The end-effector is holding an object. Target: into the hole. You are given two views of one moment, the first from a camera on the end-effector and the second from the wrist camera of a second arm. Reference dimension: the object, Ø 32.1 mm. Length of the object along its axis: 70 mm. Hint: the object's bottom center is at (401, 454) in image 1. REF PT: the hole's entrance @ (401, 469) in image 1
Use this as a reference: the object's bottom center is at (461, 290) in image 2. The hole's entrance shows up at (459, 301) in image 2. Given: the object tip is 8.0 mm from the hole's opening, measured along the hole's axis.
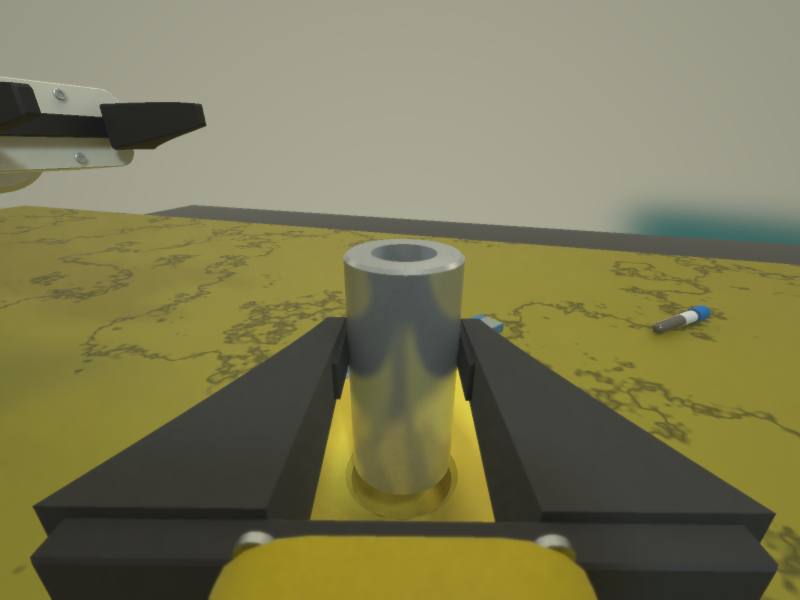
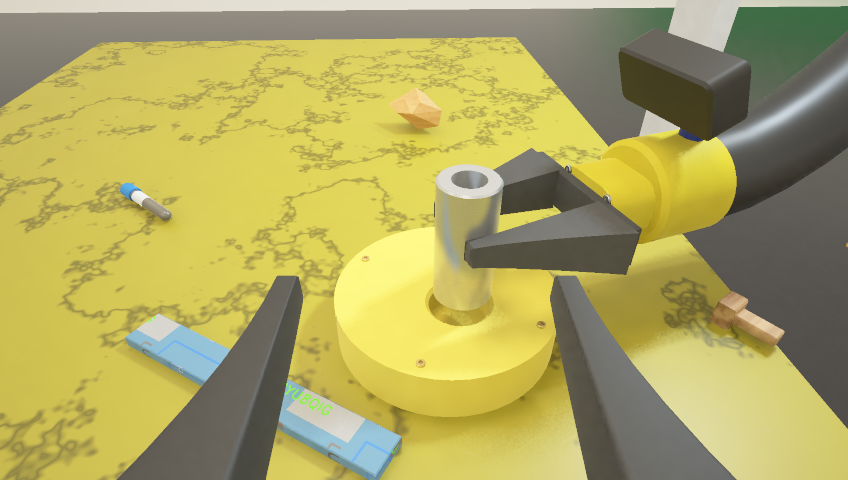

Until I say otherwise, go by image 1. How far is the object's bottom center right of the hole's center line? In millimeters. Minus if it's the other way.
0

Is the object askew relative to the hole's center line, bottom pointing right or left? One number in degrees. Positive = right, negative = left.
0

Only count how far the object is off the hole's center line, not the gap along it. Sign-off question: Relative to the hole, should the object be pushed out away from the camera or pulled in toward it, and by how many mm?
Out away from the camera, 1 mm

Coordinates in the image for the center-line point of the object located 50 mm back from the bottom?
(403, 319)

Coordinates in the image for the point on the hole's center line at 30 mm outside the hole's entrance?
(402, 398)

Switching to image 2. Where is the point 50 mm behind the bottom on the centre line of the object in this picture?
(467, 214)

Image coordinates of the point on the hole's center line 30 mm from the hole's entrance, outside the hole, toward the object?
(462, 259)

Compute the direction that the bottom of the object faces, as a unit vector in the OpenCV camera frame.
[-0.01, 0.80, 0.60]

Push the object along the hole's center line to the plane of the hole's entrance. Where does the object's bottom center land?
(461, 300)

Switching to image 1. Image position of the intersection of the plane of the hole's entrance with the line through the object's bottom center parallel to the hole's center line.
(401, 472)

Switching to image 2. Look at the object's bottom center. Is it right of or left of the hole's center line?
Right
